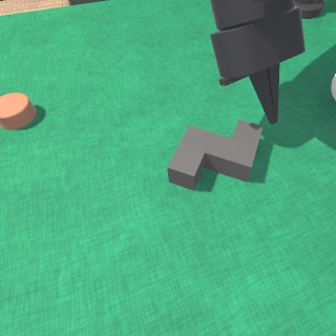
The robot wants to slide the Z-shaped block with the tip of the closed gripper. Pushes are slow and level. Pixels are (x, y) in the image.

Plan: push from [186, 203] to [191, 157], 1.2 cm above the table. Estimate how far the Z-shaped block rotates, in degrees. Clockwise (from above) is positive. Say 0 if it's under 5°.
34
